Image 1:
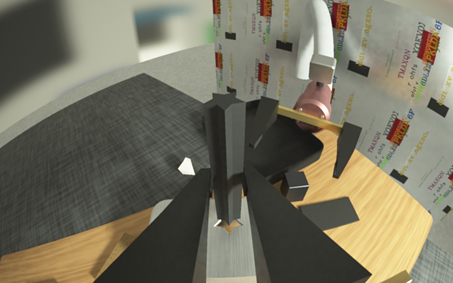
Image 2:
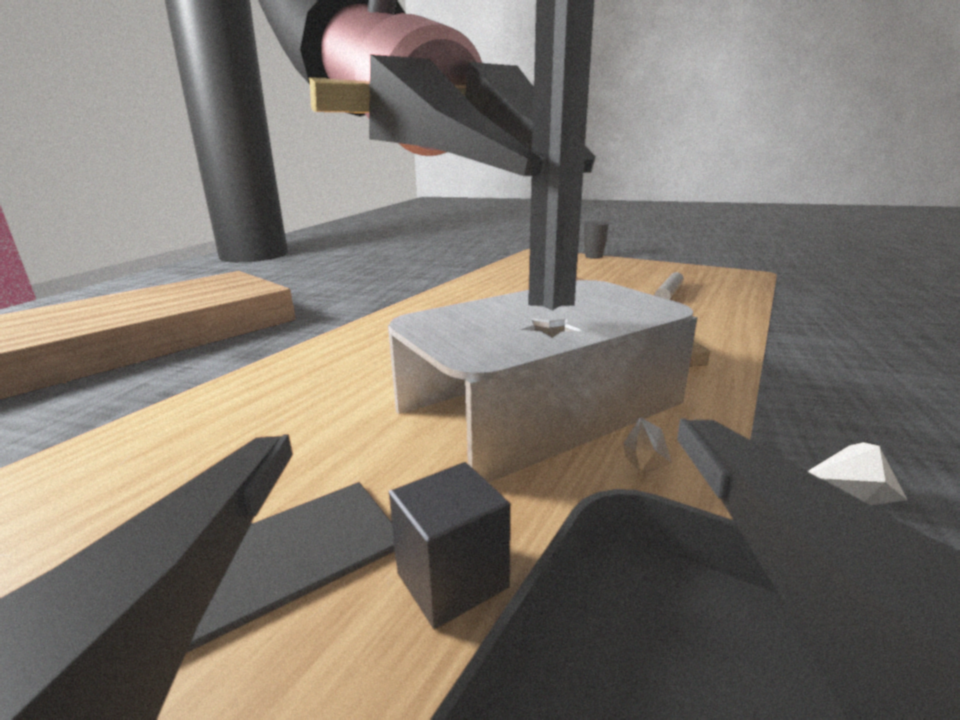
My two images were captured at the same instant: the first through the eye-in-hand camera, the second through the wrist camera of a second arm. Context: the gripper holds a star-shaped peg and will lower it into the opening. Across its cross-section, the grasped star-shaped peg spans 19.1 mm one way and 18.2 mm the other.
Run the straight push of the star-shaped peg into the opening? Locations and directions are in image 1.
Yes. It's lined up and straight, so push it straight in.
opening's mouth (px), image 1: (228, 221)
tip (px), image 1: (228, 215)
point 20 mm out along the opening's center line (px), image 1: (228, 210)
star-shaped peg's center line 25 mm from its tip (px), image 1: (228, 199)
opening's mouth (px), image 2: (550, 326)
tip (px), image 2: (550, 303)
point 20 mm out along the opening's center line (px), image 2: (552, 280)
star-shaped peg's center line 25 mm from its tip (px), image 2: (553, 242)
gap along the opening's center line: 10 mm
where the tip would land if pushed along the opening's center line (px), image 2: (549, 326)
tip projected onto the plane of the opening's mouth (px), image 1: (229, 221)
